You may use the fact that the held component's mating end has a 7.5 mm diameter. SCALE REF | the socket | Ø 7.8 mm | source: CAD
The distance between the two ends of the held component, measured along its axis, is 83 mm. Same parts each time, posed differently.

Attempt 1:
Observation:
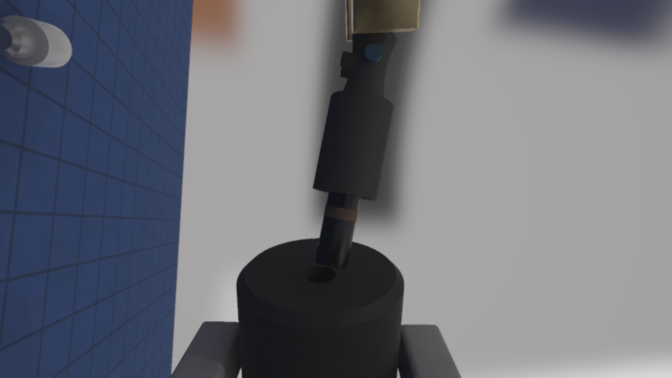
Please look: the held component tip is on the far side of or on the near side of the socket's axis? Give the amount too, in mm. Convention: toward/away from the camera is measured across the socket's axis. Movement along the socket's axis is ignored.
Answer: 3.1 mm to the near side

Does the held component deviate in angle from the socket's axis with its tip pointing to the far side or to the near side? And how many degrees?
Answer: 18 degrees to the near side
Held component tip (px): (331, 264)
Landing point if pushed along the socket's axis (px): (330, 280)
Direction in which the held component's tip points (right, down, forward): [-0.19, 0.98, -0.07]
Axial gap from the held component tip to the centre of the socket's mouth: 4.2 mm

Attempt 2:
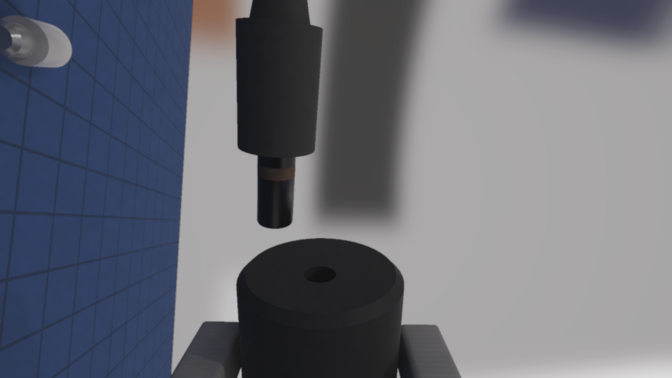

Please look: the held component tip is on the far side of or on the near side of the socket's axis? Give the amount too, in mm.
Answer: 3.5 mm to the near side

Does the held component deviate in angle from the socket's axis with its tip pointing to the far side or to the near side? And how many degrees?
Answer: 6 degrees to the far side
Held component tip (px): (275, 221)
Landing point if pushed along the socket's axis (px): (276, 283)
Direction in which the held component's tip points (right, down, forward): [-0.09, 0.93, 0.35]
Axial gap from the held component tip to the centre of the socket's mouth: 14.9 mm

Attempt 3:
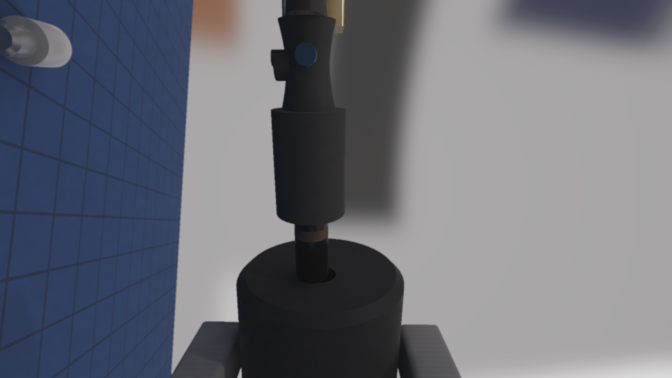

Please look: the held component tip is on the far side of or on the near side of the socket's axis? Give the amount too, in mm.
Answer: 1.0 mm to the near side

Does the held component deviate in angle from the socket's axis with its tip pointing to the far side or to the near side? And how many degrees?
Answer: 4 degrees to the far side
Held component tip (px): (312, 274)
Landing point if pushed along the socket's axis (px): (312, 276)
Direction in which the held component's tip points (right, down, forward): [-0.01, 0.95, 0.32]
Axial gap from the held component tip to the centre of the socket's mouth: 0.4 mm

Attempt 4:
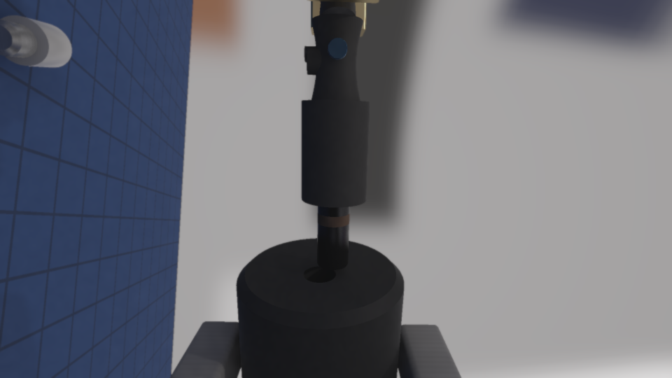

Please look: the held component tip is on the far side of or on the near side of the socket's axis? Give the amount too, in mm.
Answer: 1.7 mm to the far side

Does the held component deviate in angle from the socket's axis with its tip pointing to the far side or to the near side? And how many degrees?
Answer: 2 degrees to the near side
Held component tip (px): (332, 263)
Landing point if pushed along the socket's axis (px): (332, 270)
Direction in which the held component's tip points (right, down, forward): [-0.02, 0.98, 0.22]
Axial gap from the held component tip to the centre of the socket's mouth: 2.0 mm

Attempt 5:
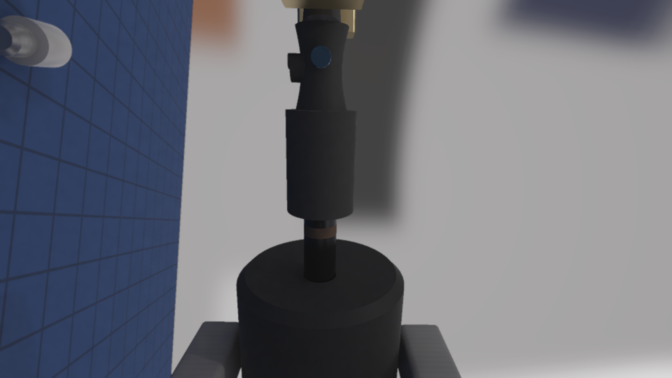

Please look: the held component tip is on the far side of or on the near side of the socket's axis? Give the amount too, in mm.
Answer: 0.0 mm

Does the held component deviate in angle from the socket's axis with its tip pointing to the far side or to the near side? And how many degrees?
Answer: 0 degrees
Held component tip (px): (319, 273)
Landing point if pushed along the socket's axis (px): (319, 274)
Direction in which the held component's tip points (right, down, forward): [-0.02, 0.97, 0.25]
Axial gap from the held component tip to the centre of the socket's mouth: 0.2 mm

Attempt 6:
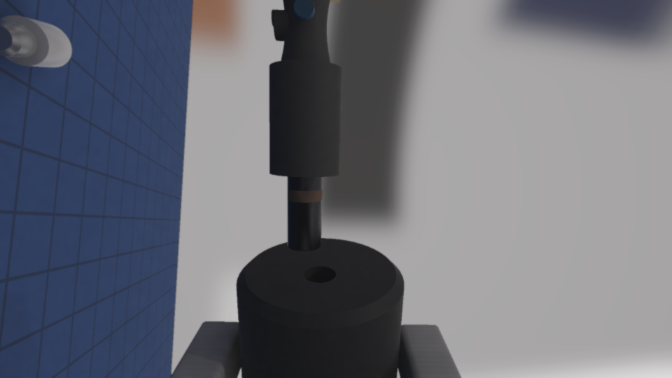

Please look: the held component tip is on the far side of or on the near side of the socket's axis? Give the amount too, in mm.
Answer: 3.0 mm to the near side

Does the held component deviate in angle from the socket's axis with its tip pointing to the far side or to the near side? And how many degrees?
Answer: 7 degrees to the near side
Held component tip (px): (304, 245)
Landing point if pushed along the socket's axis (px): (304, 281)
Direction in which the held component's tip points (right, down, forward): [-0.02, 0.99, 0.14]
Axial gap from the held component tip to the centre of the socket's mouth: 8.7 mm

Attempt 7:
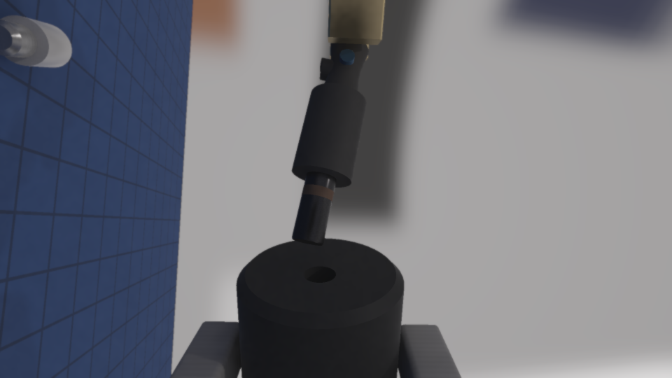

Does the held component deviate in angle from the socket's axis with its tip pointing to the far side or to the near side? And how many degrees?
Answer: 30 degrees to the near side
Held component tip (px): (307, 242)
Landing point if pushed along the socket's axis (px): (307, 274)
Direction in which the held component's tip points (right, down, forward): [-0.19, 0.94, -0.28]
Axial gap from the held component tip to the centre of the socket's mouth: 8.2 mm

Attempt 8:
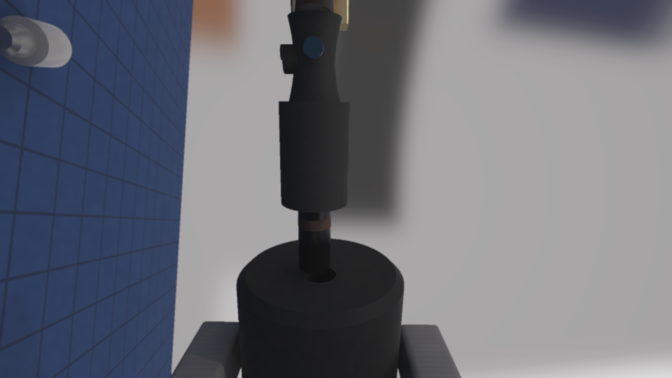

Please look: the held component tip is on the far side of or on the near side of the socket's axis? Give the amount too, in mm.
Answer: 0.3 mm to the far side

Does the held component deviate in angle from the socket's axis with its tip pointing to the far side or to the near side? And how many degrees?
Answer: 0 degrees
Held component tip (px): (314, 266)
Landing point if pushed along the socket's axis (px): (314, 273)
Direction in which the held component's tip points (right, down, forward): [-0.02, 0.97, 0.25]
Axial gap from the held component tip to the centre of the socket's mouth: 1.8 mm
